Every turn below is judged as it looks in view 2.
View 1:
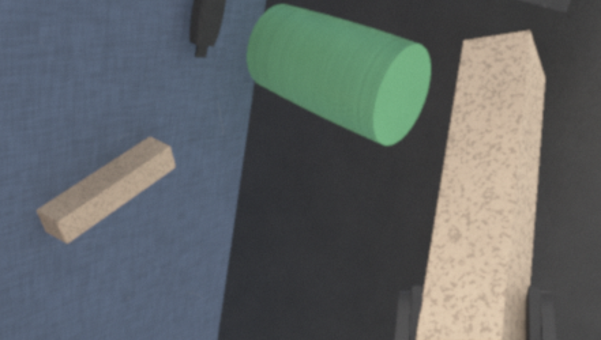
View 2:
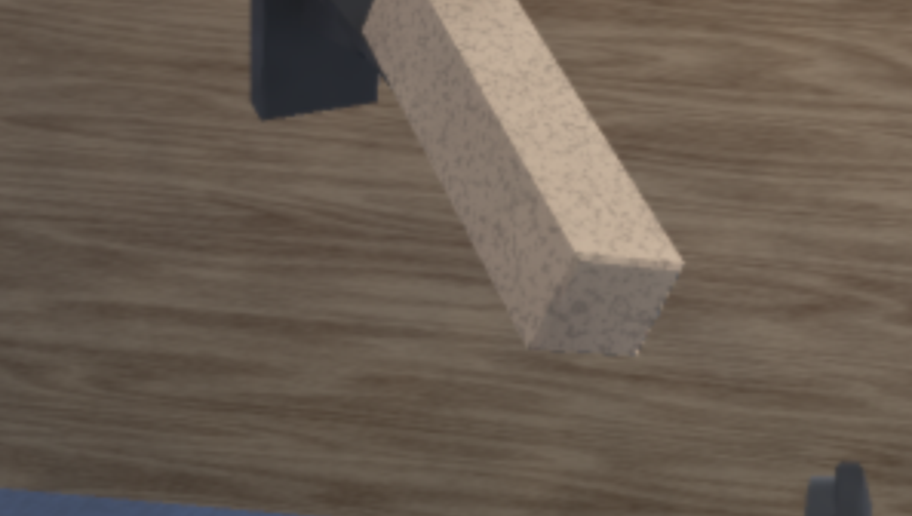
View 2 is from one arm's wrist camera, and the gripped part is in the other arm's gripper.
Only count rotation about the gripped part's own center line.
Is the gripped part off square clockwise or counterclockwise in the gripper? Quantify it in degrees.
Clockwise, 17°
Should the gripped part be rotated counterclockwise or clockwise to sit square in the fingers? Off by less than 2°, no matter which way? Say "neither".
Counterclockwise
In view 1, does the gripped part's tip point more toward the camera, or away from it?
Away
